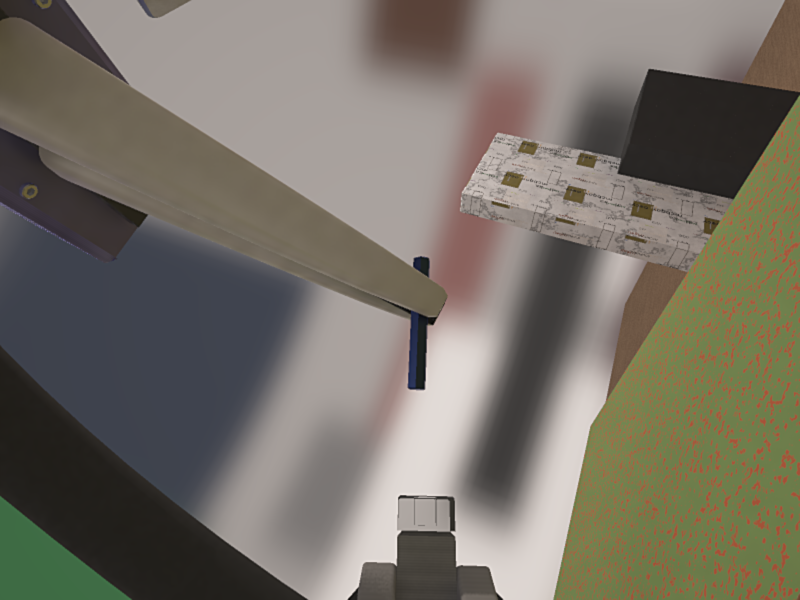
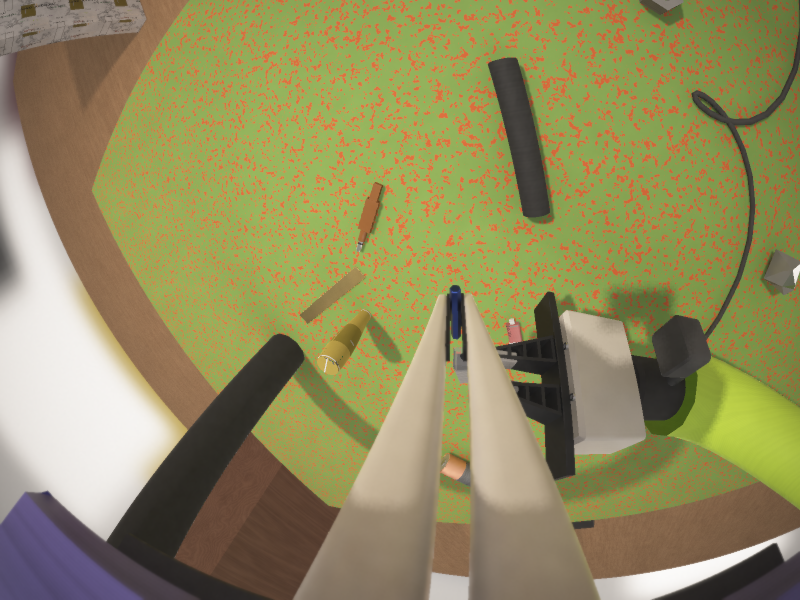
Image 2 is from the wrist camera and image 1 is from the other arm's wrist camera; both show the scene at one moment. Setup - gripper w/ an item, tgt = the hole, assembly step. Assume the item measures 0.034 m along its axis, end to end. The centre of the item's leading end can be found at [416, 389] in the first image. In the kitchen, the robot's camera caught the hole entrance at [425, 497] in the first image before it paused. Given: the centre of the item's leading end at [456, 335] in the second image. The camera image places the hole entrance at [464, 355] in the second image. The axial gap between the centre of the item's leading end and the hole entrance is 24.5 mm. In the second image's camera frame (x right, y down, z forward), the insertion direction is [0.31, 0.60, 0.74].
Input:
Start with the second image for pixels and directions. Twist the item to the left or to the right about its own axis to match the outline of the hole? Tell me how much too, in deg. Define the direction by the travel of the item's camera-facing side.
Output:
8° right
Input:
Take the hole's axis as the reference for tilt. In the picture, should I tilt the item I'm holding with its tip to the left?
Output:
No
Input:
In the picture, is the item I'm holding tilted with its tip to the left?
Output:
Yes
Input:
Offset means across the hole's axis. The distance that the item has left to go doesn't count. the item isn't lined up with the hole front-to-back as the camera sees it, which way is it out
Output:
forward, toward the camera
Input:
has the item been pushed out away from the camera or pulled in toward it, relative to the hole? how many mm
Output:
pulled in toward the camera, 2.0 mm
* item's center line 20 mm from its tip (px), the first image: [419, 310]
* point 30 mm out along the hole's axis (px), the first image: [425, 368]
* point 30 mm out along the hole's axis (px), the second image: [453, 325]
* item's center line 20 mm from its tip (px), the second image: [455, 310]
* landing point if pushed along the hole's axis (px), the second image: [464, 359]
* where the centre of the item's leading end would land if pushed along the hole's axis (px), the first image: [415, 497]
